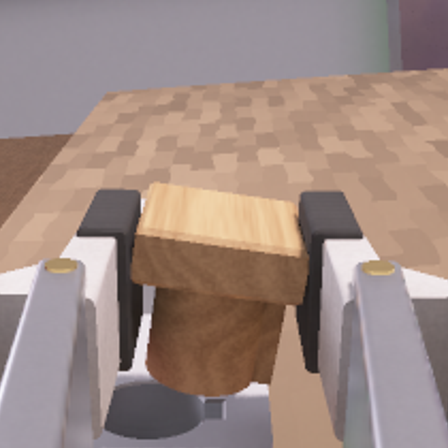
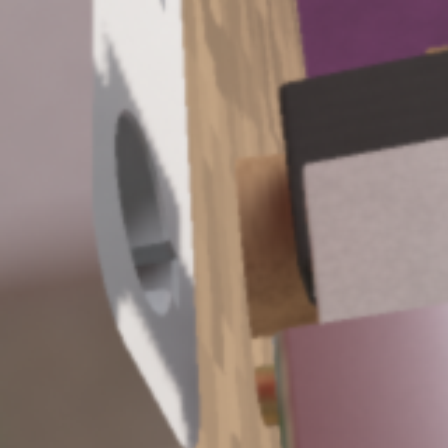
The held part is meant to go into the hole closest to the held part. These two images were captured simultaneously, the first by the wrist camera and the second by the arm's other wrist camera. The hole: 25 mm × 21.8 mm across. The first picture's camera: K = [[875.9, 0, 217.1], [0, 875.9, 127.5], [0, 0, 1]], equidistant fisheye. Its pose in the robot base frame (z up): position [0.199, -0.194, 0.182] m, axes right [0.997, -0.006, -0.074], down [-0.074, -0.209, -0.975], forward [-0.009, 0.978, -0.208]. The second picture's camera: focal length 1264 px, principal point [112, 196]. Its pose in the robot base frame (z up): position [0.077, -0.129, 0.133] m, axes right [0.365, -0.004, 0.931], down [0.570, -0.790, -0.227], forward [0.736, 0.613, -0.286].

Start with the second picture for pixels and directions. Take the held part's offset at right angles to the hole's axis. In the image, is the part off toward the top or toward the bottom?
Bottom
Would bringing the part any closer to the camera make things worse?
No
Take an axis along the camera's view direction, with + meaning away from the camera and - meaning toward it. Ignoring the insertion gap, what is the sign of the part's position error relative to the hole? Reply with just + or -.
+
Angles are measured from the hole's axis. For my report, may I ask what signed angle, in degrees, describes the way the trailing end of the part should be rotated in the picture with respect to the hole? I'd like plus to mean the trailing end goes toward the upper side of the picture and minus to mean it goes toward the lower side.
+5°
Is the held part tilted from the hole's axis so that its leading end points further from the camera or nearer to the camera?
Nearer
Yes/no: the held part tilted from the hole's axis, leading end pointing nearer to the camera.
Yes
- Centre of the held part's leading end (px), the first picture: [199, 369]
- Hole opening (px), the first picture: [149, 408]
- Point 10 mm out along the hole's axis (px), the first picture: [148, 362]
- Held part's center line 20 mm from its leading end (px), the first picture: [214, 272]
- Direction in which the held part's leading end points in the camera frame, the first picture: [-0.15, 0.97, 0.21]
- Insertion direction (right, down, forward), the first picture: [-0.01, 0.98, 0.21]
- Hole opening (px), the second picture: [145, 211]
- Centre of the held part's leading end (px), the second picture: [243, 248]
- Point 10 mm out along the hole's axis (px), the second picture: [234, 195]
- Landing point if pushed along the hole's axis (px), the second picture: [167, 261]
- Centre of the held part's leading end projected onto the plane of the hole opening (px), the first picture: [199, 409]
